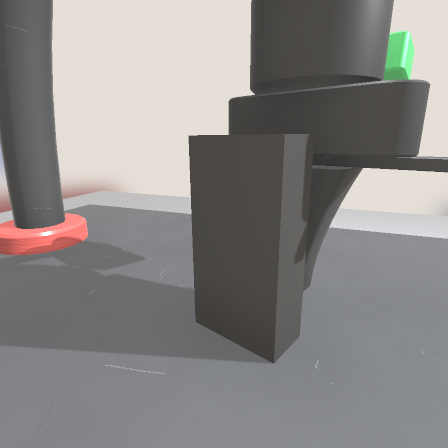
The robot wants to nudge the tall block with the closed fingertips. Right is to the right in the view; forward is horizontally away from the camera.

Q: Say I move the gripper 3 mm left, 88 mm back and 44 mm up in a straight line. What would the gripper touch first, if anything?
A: The tall block
